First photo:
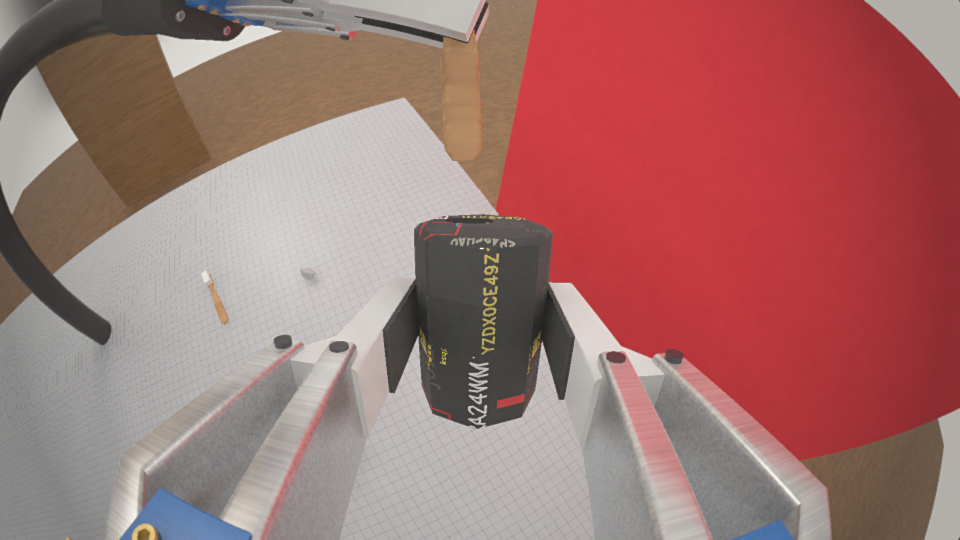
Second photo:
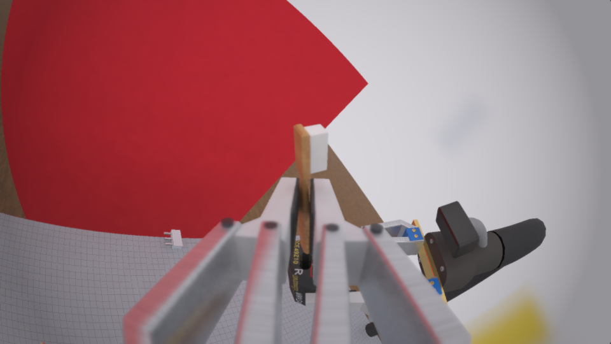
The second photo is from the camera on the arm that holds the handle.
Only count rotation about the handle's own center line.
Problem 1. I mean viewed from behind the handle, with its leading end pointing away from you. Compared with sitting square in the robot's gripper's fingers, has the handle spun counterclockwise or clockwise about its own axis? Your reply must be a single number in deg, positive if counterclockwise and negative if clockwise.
22

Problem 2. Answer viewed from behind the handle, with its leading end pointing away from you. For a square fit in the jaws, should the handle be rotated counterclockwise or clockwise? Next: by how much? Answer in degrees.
22° clockwise

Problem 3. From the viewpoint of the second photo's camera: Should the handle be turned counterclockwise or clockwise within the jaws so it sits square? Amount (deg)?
22° clockwise

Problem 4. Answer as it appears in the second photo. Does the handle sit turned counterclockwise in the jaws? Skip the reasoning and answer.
yes
